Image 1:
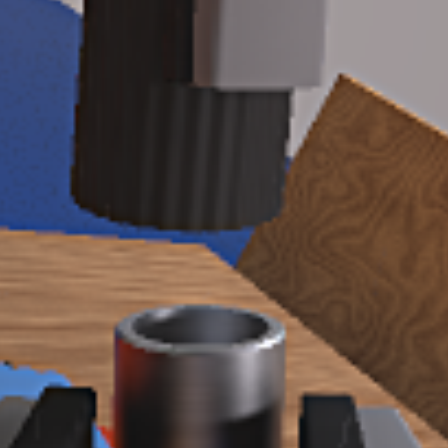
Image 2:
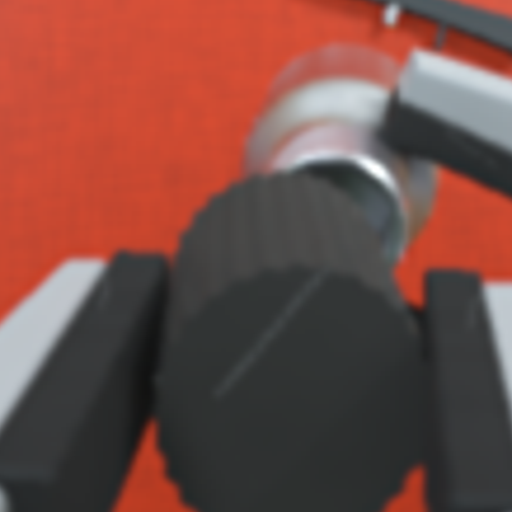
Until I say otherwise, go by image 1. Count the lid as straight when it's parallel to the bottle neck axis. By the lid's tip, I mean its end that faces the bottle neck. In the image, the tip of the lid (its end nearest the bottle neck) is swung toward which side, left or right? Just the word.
left
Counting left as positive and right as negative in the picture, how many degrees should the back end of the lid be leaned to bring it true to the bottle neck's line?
3°
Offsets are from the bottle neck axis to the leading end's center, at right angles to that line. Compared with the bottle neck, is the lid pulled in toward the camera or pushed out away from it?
Pushed out
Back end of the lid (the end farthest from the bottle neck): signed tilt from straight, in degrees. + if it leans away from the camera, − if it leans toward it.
-7°
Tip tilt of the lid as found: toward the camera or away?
As found, the tip is tilted 7° away from the camera.
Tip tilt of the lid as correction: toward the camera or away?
As correction, the tip should be tilted 7° toward the camera.
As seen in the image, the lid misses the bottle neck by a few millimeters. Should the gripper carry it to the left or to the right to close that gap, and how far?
To the right, 3.1 mm
